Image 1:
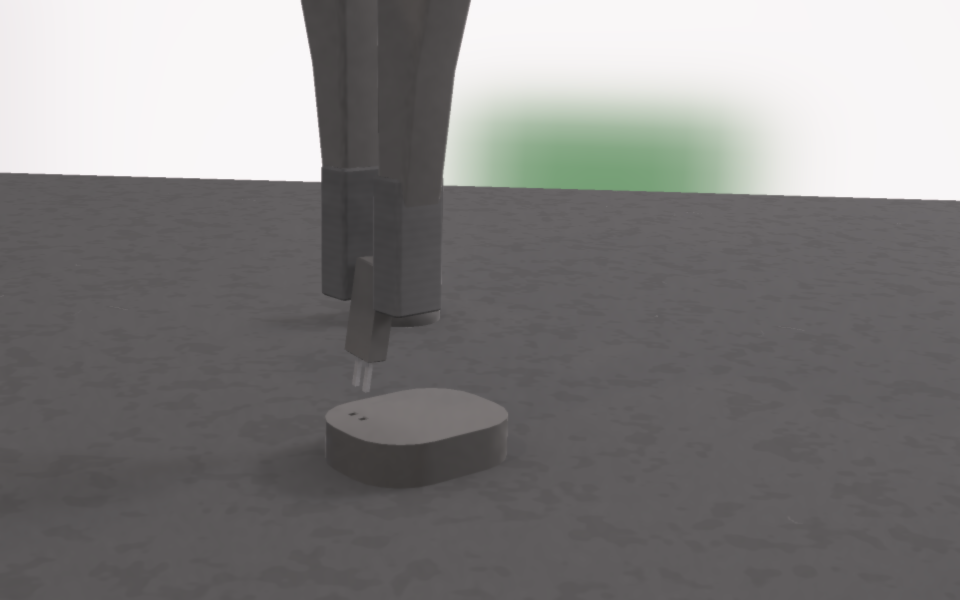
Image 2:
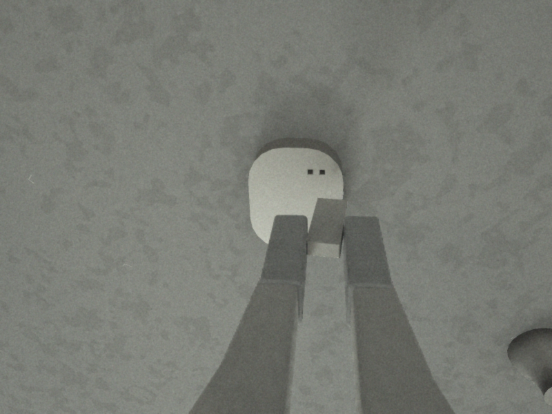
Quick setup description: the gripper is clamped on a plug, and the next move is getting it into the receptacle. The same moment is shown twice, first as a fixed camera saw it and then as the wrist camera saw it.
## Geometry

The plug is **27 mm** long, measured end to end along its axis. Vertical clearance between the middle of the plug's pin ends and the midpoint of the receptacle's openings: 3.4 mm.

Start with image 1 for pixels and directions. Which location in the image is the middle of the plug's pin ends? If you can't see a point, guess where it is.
x=360, y=388

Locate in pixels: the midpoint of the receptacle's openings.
x=357, y=415

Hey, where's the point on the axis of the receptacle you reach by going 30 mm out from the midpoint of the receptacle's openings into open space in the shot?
x=358, y=266

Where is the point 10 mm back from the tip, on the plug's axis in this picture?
x=367, y=341

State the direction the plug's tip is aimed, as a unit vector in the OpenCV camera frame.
[-0.15, 0.95, 0.27]

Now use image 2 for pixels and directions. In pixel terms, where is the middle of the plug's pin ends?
x=335, y=192

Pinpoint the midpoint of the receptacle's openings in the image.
x=316, y=172

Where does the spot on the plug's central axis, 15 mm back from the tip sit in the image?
x=328, y=222

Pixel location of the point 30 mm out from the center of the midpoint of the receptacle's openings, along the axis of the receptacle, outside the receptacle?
x=311, y=226

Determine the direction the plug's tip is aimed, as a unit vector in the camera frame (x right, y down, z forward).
[0.23, -0.54, 0.81]

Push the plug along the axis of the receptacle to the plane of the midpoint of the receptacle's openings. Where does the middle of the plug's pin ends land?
x=335, y=187

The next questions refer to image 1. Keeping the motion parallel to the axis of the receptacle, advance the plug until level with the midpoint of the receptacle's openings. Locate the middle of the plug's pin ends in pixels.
x=360, y=404

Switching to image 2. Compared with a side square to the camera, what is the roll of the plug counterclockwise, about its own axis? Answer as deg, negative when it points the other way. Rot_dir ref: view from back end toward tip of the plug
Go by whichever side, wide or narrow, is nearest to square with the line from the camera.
9

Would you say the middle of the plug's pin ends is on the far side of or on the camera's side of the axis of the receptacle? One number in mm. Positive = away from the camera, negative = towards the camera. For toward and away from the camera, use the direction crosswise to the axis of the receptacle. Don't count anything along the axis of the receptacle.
4.7

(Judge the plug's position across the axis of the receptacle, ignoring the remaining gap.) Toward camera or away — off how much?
4.7 mm away from the camera.

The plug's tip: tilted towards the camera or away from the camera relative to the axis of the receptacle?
Towards

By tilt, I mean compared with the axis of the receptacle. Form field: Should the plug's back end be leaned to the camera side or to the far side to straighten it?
The back end should be leaned 4° to the camera side.

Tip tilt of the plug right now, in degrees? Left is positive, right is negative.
-6°

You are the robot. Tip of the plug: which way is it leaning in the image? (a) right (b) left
a
